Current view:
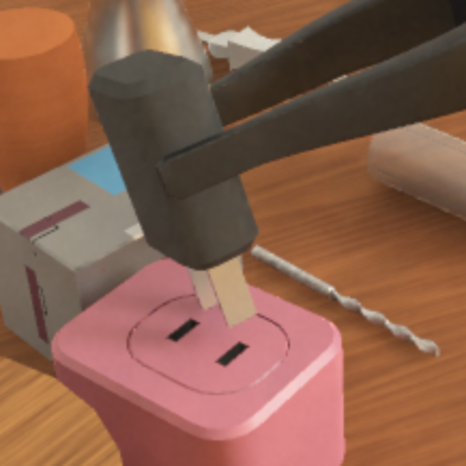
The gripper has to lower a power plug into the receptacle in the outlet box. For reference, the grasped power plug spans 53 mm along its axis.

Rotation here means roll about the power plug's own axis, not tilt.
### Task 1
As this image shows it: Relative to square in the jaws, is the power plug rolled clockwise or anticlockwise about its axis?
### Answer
Anticlockwise

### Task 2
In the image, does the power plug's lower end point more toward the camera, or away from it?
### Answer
Away
